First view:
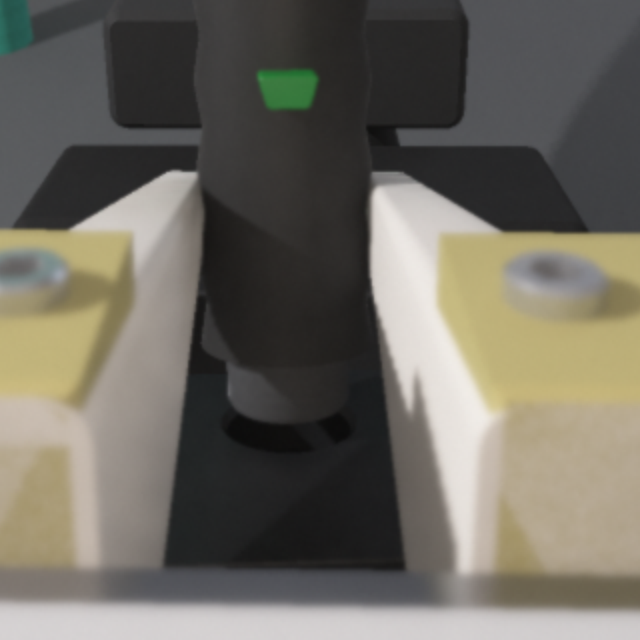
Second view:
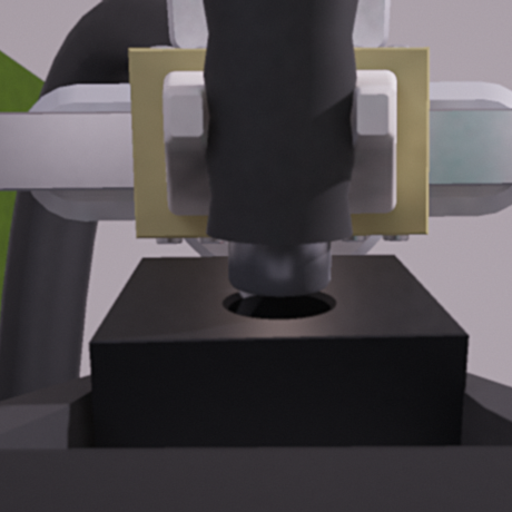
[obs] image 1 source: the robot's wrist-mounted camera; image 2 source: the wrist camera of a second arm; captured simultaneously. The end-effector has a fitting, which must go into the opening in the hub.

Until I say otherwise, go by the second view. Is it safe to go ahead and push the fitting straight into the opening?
Yes. It's lined up and straight, so guide it straight in.
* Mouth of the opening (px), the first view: (288, 420)
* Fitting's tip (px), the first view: (288, 398)
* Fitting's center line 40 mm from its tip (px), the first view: (281, 1)
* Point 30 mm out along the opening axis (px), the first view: (285, 129)
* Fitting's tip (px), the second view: (279, 282)
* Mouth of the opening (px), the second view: (279, 302)
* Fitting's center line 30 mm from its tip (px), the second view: (280, 17)
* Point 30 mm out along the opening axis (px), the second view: (279, 40)
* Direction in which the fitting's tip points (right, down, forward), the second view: [-0.01, 0.97, 0.24]
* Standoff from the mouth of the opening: 2.4 mm
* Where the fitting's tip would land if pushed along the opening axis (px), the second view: (279, 302)
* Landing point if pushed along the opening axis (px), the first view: (288, 420)
